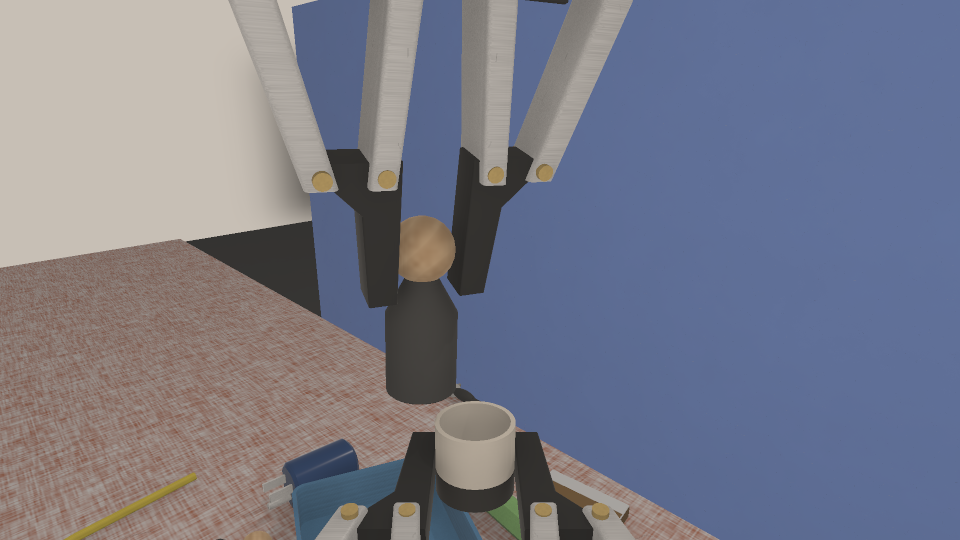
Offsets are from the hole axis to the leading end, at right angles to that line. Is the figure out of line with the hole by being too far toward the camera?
No
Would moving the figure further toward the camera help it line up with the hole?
Yes
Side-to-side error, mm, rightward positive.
-16.9 mm
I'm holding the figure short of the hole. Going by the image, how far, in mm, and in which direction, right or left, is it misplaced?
16.9 mm, left
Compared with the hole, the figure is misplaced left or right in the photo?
Left
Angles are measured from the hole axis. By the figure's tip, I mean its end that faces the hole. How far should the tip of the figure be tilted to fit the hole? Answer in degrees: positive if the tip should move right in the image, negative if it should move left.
+1.8°
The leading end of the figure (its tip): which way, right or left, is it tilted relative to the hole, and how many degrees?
Left, 1.8°
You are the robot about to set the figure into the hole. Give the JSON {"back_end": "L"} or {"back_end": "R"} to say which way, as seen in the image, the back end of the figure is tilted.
{"back_end": "R"}
